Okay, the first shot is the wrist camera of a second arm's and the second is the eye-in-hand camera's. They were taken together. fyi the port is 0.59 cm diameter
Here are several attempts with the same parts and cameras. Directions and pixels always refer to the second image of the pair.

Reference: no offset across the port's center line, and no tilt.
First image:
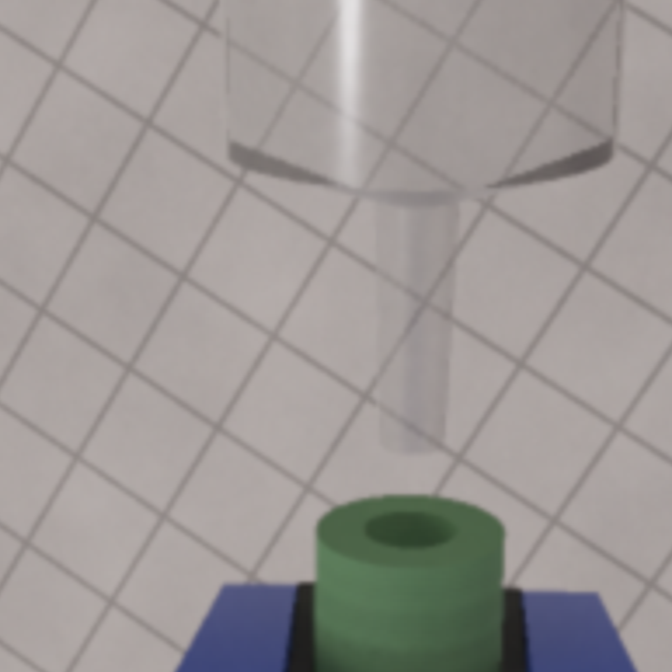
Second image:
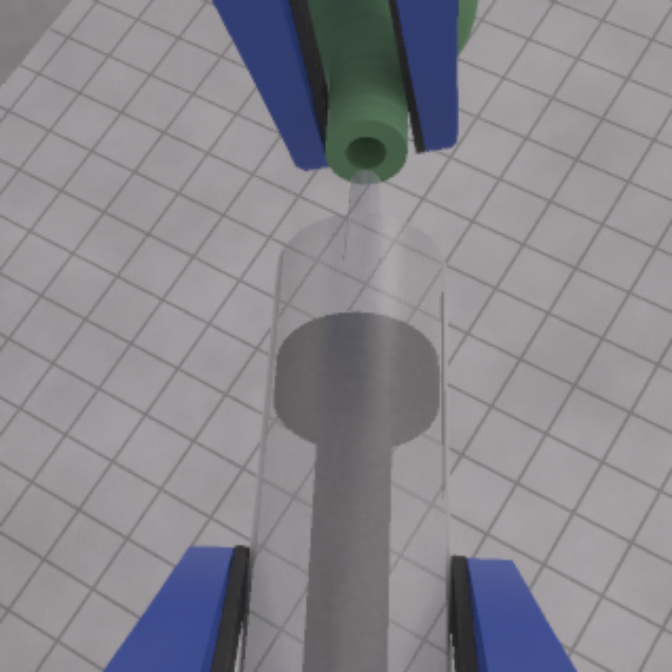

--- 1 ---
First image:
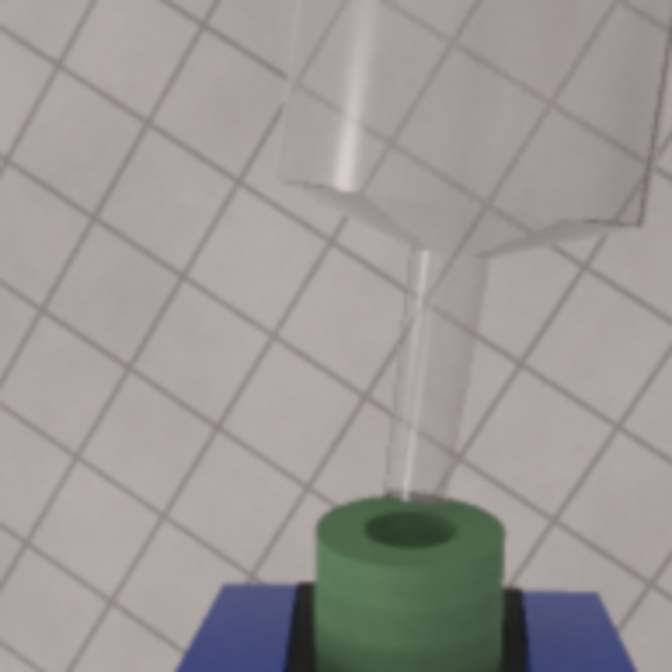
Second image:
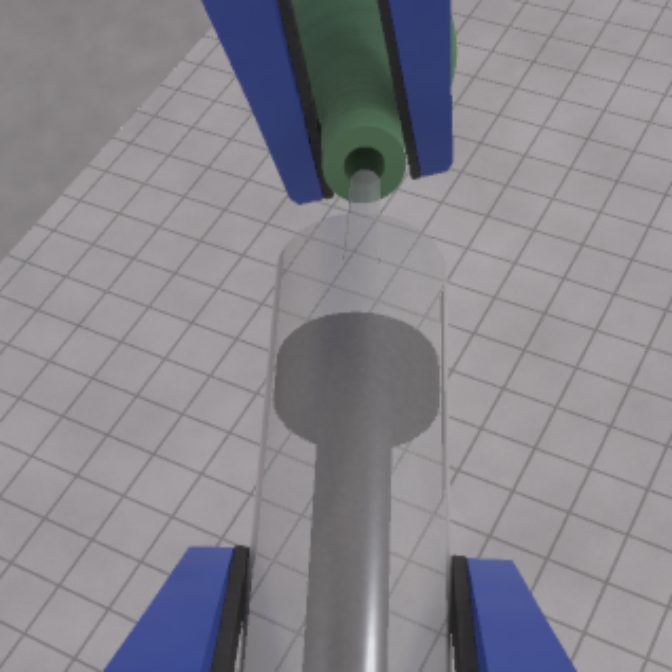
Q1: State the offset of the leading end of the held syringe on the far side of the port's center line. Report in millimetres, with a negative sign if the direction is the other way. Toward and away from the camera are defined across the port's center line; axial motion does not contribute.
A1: 1
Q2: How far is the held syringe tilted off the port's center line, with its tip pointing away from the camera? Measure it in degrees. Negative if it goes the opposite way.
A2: -13
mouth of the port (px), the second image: (364, 165)

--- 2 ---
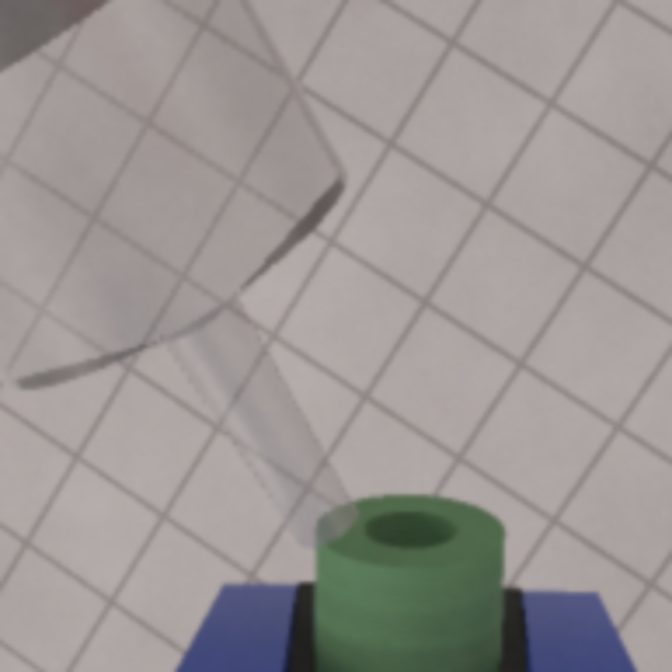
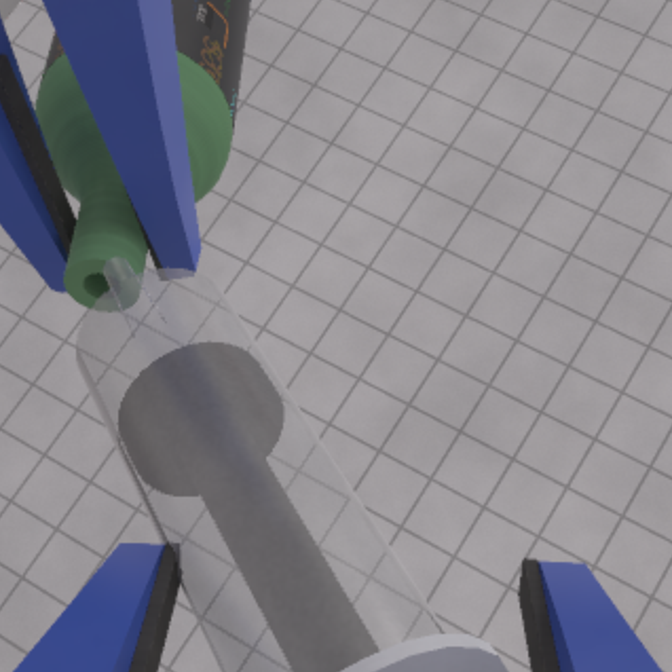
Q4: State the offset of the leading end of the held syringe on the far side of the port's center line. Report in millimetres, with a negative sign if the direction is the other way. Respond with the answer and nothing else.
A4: -7
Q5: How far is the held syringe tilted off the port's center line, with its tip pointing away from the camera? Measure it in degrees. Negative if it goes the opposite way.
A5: 19
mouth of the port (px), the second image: (102, 286)

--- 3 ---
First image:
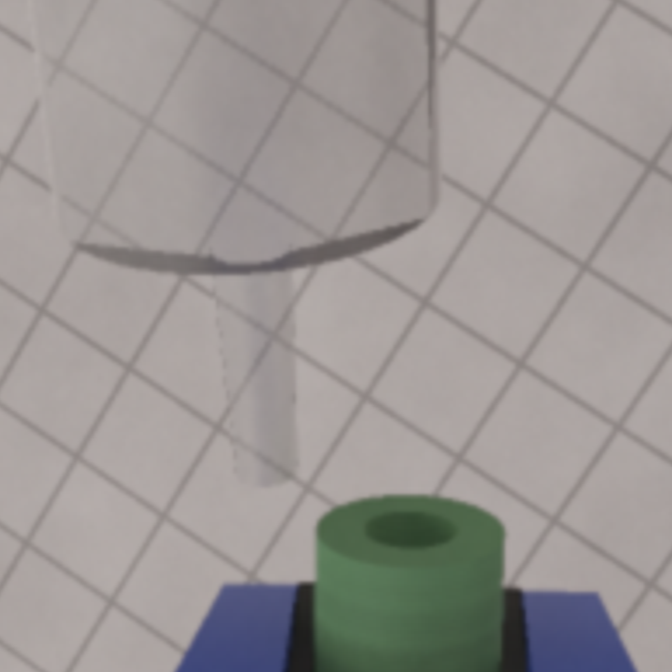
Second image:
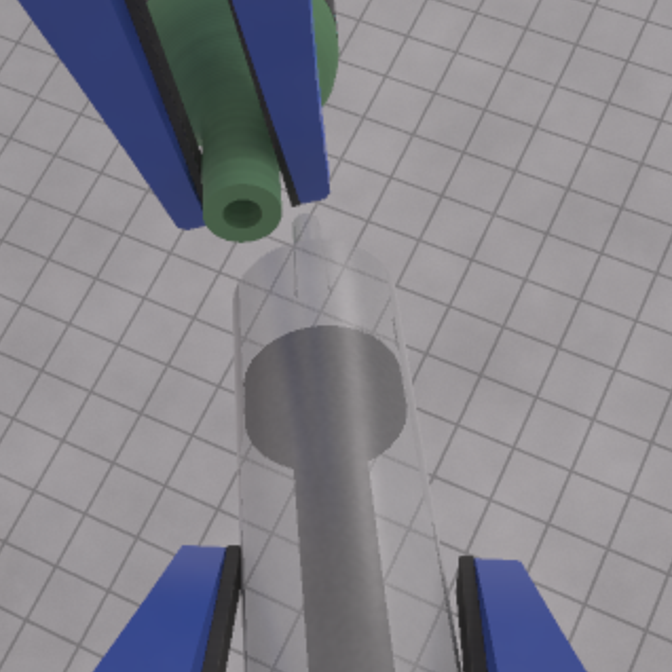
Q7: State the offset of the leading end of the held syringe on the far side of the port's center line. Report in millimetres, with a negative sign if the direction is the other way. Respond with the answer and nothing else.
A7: 0
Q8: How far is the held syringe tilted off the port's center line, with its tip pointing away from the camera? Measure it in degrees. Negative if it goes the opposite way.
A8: 8
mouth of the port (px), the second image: (242, 214)
